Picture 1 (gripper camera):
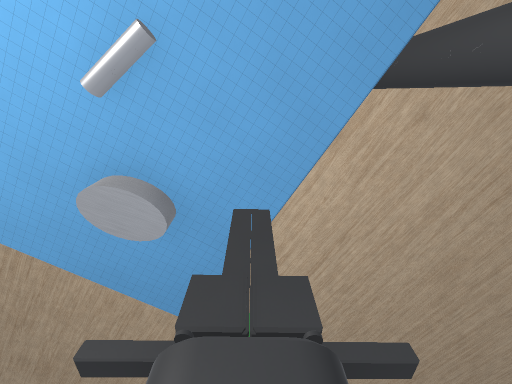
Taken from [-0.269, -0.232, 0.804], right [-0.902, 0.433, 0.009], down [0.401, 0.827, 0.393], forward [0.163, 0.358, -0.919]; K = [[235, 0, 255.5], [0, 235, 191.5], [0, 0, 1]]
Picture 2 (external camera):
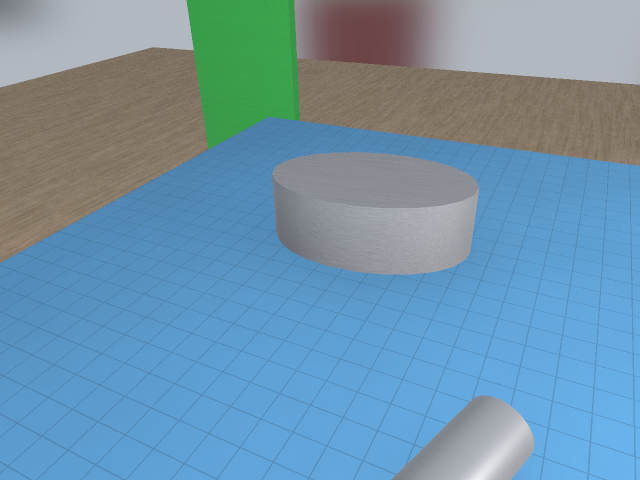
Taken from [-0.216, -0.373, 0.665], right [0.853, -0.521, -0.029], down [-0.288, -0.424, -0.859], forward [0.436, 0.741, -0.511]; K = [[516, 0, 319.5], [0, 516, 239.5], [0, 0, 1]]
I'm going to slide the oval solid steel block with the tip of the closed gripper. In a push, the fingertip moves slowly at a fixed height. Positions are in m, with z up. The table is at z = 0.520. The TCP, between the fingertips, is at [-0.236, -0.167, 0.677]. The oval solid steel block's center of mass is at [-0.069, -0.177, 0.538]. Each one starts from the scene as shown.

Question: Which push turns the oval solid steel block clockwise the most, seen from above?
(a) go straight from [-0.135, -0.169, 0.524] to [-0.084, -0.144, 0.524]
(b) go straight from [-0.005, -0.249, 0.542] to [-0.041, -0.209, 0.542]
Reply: (a)

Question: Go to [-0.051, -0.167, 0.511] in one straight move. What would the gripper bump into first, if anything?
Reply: The oval solid steel block

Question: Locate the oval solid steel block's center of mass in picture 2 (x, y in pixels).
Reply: [370, 208]
